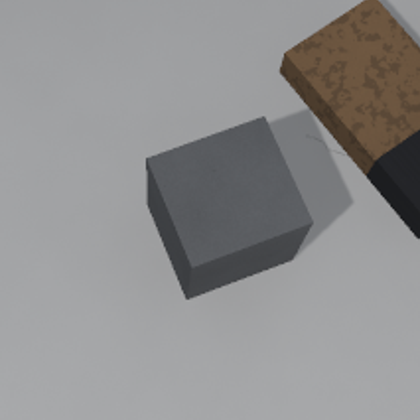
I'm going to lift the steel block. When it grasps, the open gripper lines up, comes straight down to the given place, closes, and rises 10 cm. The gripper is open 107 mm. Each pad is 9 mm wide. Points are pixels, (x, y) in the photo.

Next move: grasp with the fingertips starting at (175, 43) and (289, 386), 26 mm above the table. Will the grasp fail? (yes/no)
no
